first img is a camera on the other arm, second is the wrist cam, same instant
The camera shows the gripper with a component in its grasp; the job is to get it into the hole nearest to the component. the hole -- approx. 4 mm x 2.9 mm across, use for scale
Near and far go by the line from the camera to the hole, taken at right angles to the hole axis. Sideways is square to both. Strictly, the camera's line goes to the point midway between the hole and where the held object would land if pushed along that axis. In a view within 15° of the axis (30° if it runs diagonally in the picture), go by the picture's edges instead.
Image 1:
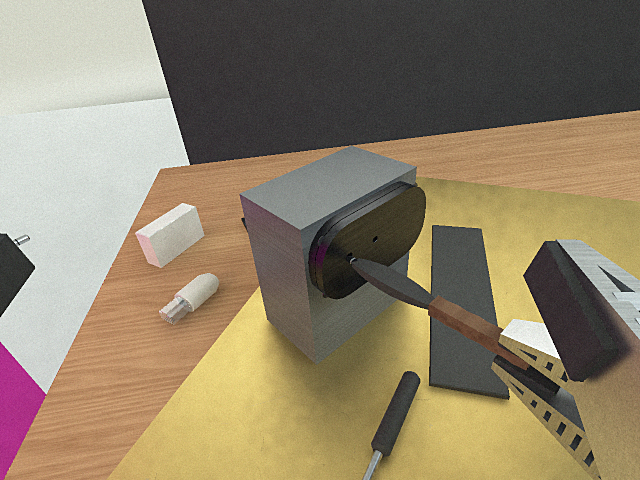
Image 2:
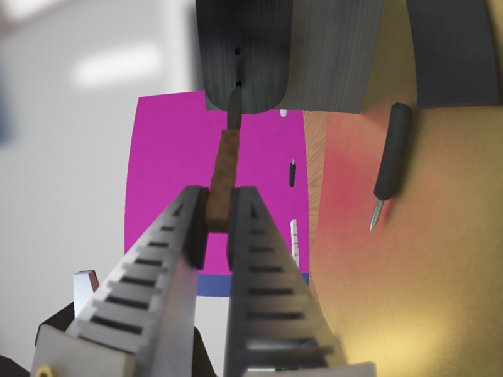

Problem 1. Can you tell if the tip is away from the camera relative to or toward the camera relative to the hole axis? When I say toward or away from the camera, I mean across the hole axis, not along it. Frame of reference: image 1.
toward

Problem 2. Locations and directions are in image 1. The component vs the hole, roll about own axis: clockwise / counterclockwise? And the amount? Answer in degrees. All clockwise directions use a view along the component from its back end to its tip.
Hard to tell from this view: somewhere between 12° clockwise and 23° counterclockwise. A closer look or another angle would help.

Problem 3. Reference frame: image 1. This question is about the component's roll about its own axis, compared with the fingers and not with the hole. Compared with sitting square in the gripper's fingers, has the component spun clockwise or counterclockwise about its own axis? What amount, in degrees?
Hard to tell from this view: probably between 17° clockwise and 17° counterclockwise. A closer look or another angle would help.

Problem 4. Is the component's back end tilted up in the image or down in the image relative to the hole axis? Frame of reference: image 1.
up

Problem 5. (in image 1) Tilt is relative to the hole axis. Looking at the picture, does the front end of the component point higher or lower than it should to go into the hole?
lower
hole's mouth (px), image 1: [349, 255]
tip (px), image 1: [347, 257]
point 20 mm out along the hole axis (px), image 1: [382, 275]
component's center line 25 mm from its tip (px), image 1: [390, 281]
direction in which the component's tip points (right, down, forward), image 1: [-0.67, -0.37, 0.64]
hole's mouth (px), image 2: [238, 84]
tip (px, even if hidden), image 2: [239, 87]
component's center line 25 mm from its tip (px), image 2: [235, 110]
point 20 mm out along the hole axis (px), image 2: [236, 102]
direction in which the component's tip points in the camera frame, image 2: [0.02, -0.72, 0.69]
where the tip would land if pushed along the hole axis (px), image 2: [239, 87]
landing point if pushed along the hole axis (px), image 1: [347, 257]

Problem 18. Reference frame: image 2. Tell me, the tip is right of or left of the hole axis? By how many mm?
0.5 mm right
